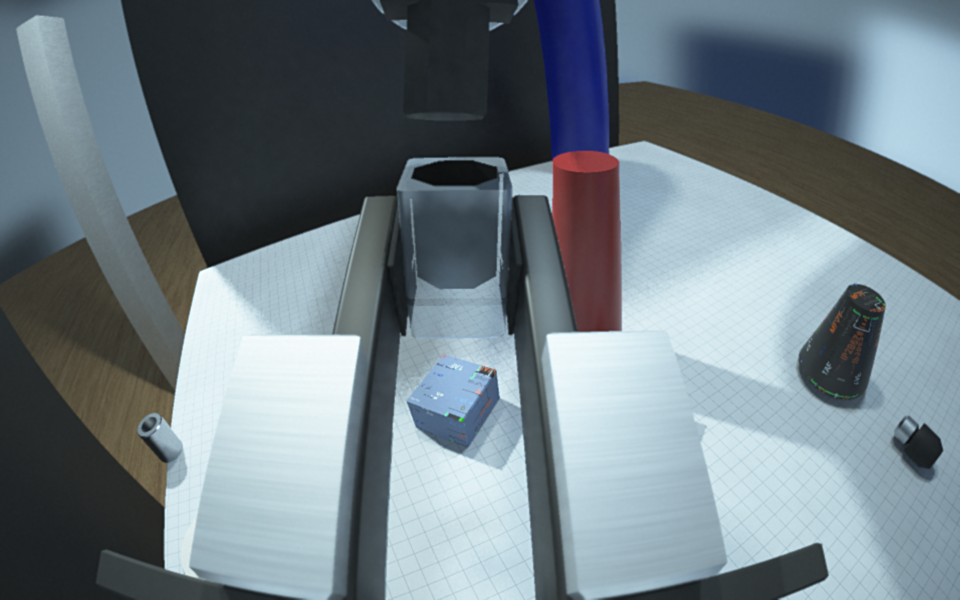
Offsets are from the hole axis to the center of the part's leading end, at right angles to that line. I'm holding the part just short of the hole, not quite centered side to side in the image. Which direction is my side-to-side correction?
Rightward.
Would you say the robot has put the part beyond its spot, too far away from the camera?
Yes
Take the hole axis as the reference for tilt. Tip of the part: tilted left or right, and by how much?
Left by 2.3°
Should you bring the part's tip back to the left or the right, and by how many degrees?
The right, 2.3°
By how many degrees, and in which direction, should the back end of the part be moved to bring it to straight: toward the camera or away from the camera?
16.7°, toward the camera
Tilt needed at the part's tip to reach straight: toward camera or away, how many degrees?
Away, 16.7°
